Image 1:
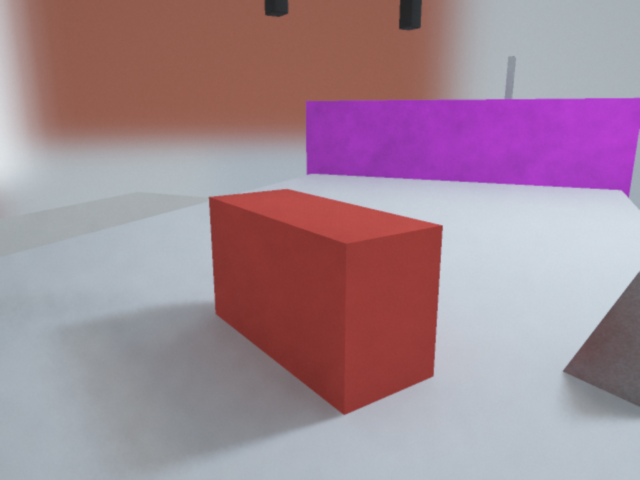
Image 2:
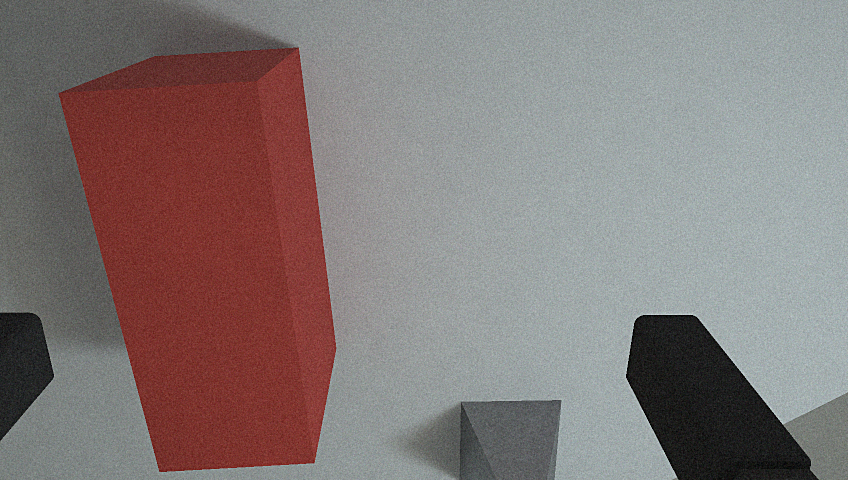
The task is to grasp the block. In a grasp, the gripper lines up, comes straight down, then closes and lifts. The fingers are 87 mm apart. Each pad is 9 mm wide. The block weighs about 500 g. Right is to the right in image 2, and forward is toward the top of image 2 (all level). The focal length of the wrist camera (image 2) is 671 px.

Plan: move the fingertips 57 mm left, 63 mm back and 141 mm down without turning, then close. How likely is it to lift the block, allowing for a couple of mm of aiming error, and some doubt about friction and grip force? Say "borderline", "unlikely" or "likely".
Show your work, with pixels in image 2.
Open fingertips: (118, 291) and (349, 292)
Their height above the table: 36 mm
Way in: clear.
The fingers overlap it by 39 mm from their tips.
Width at the pads: 55 mm
Once gripped, the pads press on it head-on.
Weight: about 500 g
Center of mass: (231, 252), 17 mm horizontally from the middle of where it's gripped
The pads can hold that.
Answer: likely
